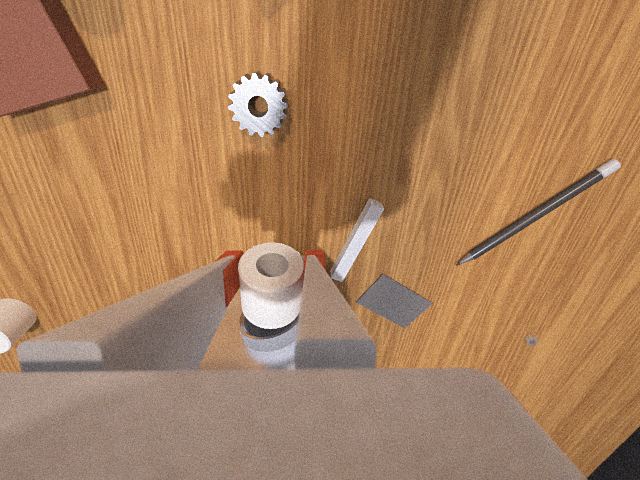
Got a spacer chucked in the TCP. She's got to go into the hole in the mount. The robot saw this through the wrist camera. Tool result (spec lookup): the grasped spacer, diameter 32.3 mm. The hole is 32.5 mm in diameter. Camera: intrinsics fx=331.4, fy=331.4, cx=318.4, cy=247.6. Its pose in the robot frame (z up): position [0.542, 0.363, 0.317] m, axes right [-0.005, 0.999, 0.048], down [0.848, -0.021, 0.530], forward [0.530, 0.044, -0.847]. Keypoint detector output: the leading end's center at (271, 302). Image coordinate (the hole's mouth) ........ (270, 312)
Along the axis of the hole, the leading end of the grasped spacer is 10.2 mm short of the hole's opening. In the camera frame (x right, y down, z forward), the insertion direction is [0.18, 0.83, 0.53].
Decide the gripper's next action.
Swing the spacer's rear end 11.1° to the left and 17.8° further from the camera, pivoting on its leading end. Shift the spacer 2.4 mm to the left and 4.8 mm further from the camera. Then slide it straight in.
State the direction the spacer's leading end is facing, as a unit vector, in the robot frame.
[0.97, -0.09, -0.23]
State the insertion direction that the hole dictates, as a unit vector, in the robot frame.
[0.98, 0.19, 0.00]
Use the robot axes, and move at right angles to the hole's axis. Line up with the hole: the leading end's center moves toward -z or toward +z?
-z
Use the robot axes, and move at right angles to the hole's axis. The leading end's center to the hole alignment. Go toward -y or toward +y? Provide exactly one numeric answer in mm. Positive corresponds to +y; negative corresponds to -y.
-3.6
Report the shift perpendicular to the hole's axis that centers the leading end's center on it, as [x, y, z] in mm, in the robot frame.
[0.7, -3.6, -3.9]
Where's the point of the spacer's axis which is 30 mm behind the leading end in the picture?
(272, 266)
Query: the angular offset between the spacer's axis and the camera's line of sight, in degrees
35.2°
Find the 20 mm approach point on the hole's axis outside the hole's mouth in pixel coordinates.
(261, 285)
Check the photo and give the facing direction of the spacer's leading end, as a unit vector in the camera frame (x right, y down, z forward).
[-0.11, 0.70, 0.70]
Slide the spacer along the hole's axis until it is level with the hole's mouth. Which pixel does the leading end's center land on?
(276, 316)
